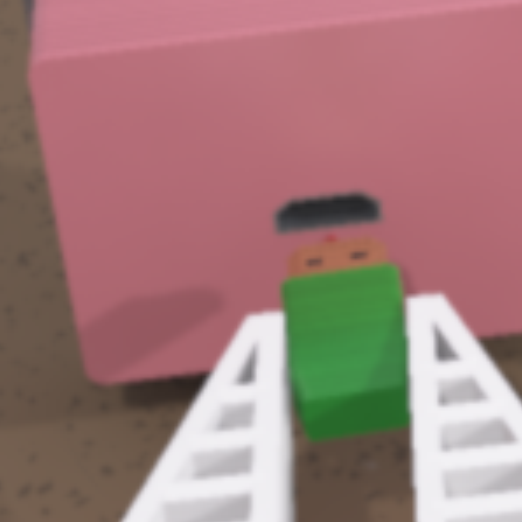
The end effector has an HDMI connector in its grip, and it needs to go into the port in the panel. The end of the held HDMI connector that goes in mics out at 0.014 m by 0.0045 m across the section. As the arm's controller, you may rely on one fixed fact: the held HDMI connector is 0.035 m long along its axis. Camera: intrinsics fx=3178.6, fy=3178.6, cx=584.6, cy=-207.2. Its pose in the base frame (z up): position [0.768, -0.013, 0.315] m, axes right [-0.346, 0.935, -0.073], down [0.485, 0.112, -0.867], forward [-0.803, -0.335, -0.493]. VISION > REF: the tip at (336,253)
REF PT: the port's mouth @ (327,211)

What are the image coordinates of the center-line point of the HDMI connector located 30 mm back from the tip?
(354,390)
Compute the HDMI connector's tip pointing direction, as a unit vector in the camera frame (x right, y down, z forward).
[-0.15, -0.48, 0.87]
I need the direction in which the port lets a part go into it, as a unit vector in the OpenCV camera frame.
[-0.10, -0.48, 0.87]
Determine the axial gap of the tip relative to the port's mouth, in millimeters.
11.1 mm
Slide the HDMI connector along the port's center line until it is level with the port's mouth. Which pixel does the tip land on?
(333,205)
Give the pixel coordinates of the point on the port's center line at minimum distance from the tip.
(329,259)
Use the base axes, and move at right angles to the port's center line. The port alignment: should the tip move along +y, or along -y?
-y
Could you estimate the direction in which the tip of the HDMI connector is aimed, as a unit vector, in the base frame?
[-0.88, -0.48, 0.00]
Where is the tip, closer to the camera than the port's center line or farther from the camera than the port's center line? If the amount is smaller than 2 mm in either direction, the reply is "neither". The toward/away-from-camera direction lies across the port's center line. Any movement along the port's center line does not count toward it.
neither
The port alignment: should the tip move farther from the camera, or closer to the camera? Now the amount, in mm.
Farther, 1.0 mm
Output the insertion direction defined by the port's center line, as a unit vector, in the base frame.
[-0.90, -0.44, 0.00]
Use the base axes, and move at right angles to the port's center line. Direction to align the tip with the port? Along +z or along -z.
-z
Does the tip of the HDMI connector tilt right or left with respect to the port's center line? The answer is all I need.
Left
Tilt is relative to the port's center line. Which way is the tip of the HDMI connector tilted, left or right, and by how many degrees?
Left, 2 degrees
